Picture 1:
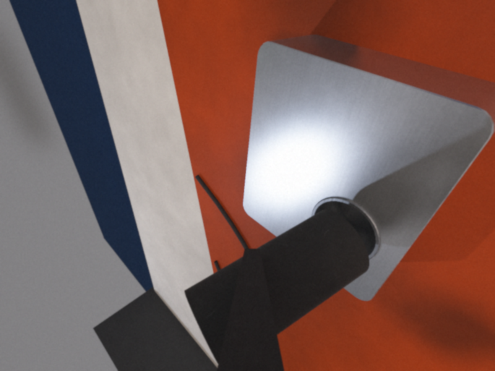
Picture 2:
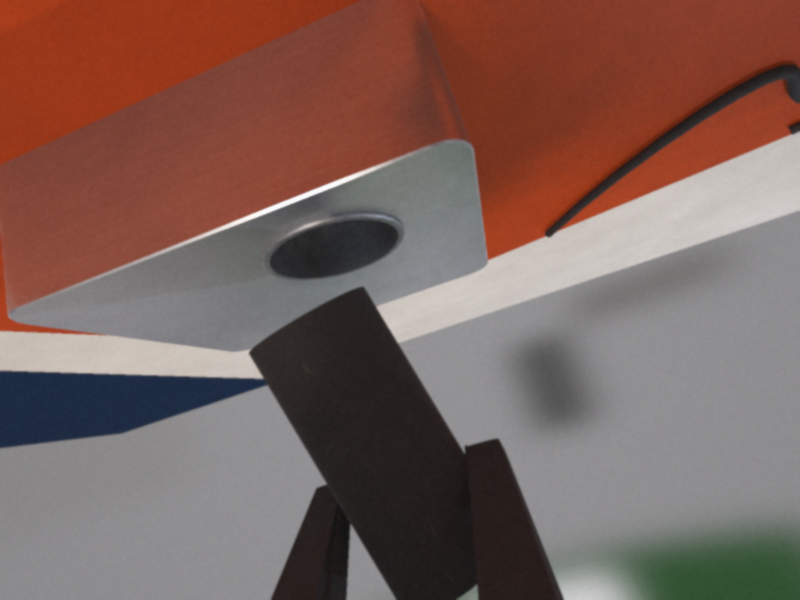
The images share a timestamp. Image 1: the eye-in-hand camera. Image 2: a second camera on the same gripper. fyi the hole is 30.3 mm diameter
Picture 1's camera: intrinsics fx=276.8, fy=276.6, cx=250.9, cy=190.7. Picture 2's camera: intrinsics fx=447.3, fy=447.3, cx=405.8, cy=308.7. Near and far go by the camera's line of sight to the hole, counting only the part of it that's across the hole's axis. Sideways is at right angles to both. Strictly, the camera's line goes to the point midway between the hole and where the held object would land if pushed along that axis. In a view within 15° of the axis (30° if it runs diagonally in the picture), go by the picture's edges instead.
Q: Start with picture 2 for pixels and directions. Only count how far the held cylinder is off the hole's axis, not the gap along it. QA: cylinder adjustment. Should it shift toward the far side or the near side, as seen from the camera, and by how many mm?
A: Far side, 1.7 mm

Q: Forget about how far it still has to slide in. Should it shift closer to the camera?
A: No

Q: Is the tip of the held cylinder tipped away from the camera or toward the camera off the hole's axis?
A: Toward

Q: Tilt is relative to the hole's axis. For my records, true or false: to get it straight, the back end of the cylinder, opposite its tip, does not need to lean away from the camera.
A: True

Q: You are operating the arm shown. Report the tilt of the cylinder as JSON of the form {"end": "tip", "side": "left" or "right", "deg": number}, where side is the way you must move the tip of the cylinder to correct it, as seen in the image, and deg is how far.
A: {"end": "tip", "side": "right", "deg": 16}

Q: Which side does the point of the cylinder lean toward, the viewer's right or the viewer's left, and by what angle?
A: The viewer's left, 16°
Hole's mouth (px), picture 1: x=342, y=230
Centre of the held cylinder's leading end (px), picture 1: x=340, y=241
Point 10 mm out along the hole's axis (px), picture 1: x=330, y=242
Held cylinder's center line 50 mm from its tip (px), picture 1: x=230, y=312
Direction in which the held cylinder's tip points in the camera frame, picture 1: [0.85, -0.43, 0.30]
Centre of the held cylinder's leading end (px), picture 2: x=308, y=320
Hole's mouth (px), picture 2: x=336, y=252
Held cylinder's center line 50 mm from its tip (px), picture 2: x=427, y=517
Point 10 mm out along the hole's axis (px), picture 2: x=346, y=292
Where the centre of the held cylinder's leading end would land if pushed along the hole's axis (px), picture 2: x=293, y=259
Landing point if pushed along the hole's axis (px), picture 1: x=357, y=223

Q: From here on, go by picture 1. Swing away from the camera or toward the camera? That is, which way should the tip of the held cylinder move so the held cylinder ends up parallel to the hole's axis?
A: Away

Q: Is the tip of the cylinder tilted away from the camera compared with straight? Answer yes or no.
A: no
